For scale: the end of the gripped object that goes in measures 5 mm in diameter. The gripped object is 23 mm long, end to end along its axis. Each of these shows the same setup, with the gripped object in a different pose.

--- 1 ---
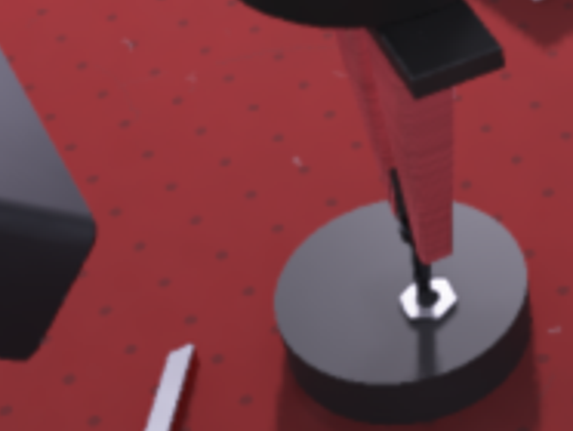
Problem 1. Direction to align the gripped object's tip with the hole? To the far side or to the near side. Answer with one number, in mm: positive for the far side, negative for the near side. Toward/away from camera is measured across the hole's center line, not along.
-3.5
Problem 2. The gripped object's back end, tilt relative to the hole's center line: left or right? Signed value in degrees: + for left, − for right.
-4
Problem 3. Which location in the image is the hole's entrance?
[427, 297]
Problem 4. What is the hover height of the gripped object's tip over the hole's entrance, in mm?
0.3 mm

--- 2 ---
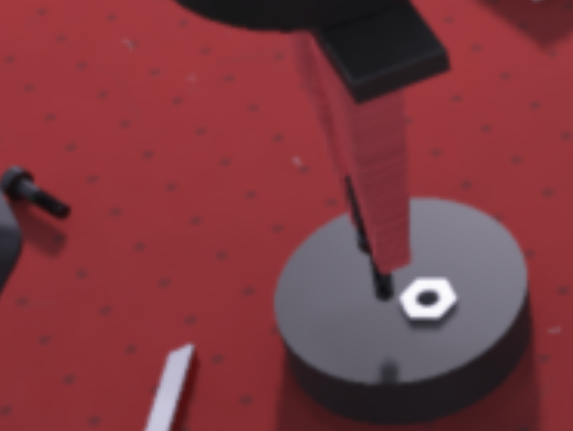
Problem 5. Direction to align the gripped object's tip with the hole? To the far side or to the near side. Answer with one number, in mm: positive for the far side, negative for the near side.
2.3
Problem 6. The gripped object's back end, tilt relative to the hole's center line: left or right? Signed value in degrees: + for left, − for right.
-2
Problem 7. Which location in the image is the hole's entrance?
[427, 297]
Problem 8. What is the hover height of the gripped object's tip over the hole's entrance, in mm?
6.7 mm

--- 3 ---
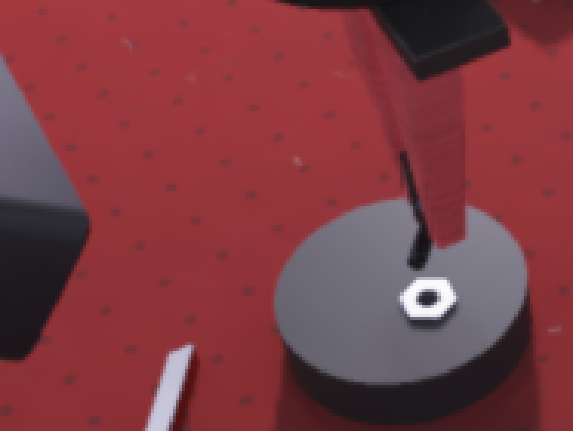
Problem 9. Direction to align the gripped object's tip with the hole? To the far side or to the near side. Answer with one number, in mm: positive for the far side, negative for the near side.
-0.4
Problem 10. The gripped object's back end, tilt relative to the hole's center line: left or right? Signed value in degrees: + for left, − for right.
-18
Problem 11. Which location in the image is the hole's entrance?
[427, 297]
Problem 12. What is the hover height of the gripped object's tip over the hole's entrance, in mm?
12.5 mm

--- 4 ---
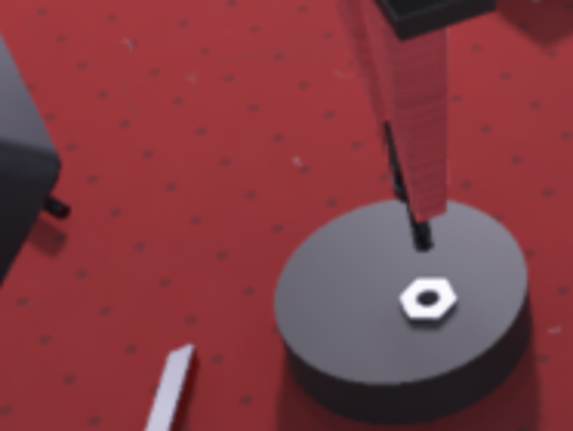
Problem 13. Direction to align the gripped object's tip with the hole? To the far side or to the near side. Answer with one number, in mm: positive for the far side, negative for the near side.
-0.4
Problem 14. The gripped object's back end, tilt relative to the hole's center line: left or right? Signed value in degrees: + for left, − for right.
0
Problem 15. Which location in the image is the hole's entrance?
[427, 297]
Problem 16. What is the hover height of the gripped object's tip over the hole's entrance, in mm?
18.0 mm

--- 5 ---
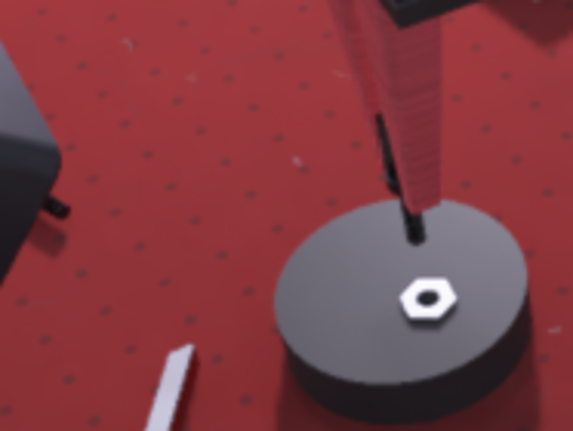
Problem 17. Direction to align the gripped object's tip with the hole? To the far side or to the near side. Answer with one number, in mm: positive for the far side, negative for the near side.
0.0
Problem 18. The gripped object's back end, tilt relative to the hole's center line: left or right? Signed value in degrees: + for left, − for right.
0
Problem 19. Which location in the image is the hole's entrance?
[427, 297]
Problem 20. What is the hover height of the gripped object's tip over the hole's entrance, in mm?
21.1 mm

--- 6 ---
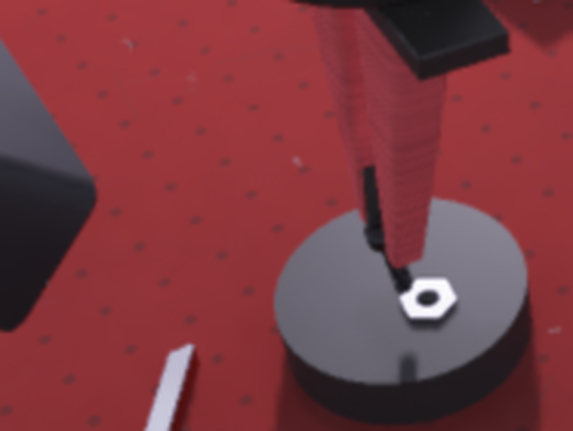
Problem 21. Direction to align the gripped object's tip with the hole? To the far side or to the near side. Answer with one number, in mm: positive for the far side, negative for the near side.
1.4
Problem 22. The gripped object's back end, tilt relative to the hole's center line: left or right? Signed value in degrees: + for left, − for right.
6
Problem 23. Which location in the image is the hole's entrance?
[427, 297]
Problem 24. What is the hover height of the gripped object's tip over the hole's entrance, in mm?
6.6 mm

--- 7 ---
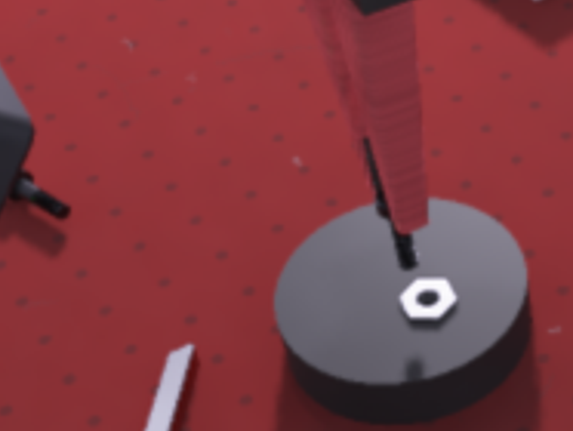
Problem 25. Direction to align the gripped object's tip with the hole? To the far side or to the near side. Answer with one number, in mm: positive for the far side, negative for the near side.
-2.9
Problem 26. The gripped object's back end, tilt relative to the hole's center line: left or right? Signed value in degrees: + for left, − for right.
1
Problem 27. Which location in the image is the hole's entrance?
[427, 297]
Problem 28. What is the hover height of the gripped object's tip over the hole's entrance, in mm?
9.9 mm

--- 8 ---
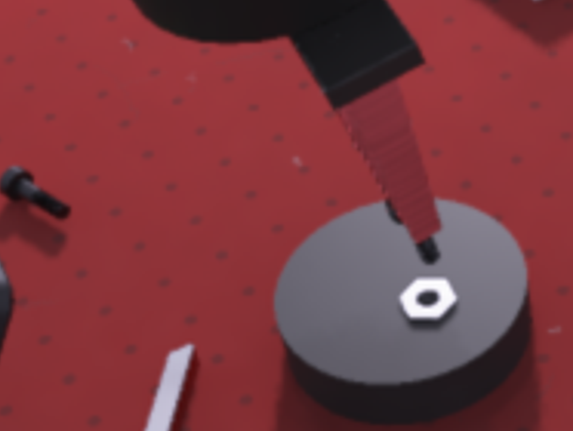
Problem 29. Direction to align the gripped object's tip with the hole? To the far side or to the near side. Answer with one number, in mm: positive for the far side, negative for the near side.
-1.0
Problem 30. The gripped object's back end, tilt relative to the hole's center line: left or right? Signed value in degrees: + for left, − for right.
10
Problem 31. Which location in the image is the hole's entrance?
[427, 297]
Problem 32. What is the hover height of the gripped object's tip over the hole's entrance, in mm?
12.9 mm
